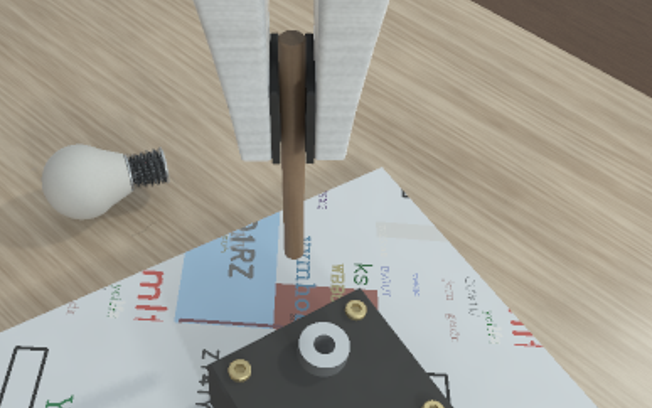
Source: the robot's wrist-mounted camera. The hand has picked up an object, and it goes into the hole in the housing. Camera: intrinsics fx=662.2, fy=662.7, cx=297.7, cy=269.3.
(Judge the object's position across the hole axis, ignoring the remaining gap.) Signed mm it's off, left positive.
11 mm
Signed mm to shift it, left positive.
-11 mm
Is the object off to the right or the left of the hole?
It's off to the left.
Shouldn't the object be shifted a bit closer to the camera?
Yes
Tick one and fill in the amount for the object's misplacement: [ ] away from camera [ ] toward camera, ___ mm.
Away from camera, 19 mm
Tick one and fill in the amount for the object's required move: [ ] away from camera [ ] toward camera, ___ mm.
Toward camera, 19 mm
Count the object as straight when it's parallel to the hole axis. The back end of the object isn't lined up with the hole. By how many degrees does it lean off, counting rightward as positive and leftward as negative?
-4.7°
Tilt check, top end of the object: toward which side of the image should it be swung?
Right
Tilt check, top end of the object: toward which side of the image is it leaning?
Left
